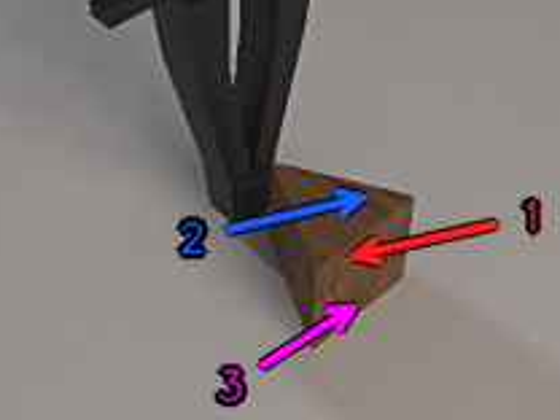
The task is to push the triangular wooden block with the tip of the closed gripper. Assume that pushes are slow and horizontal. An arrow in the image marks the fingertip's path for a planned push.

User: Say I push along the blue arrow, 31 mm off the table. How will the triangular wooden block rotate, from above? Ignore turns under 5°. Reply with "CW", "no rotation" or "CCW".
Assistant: CW
